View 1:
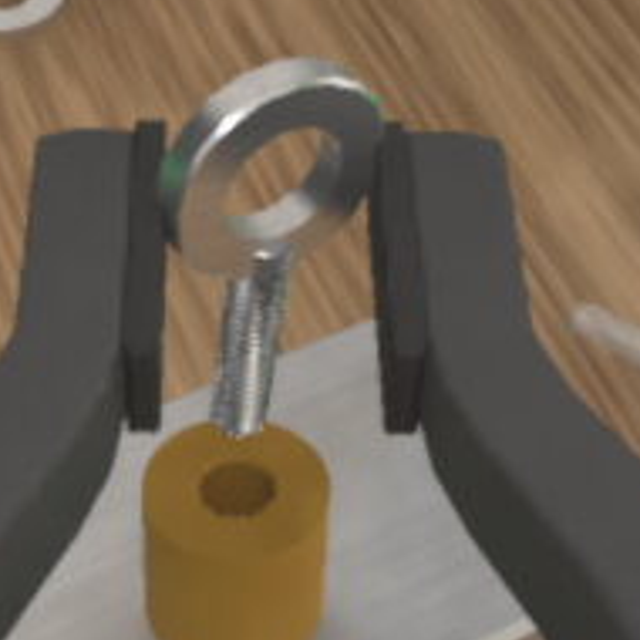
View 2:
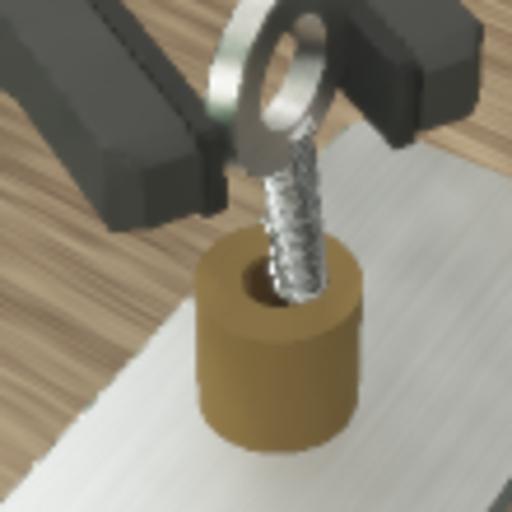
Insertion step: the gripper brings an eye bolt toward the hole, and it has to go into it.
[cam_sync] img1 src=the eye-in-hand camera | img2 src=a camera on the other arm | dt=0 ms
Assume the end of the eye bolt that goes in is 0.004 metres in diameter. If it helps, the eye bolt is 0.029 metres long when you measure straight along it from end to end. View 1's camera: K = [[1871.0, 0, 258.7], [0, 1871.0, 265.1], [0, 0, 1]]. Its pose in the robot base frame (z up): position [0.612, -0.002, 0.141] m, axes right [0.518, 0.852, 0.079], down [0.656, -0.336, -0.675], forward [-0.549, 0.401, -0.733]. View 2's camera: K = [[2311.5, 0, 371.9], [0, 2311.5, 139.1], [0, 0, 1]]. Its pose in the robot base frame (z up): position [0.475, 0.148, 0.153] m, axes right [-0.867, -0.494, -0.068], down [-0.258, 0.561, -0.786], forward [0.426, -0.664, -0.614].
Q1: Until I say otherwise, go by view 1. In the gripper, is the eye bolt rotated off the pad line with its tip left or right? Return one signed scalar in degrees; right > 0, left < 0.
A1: -5

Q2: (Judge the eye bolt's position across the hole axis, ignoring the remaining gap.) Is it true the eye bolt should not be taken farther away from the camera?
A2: Yes

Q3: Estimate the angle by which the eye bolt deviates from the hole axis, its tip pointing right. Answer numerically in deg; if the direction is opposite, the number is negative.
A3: -5
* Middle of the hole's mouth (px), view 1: (236, 486)
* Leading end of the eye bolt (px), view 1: (237, 416)
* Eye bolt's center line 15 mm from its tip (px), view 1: (262, 250)
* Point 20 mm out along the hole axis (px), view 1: (240, 263)
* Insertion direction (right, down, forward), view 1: [-0.02, 0.75, 0.67]
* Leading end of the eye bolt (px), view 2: (301, 283)
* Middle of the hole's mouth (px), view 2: (278, 280)
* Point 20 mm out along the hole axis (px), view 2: (279, 75)
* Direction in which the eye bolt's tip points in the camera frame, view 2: [0.05, 0.72, 0.69]
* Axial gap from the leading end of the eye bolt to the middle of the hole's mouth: 0.0029 m
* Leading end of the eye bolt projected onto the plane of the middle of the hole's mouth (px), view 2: (301, 311)
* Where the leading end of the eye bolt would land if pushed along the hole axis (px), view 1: (236, 445)
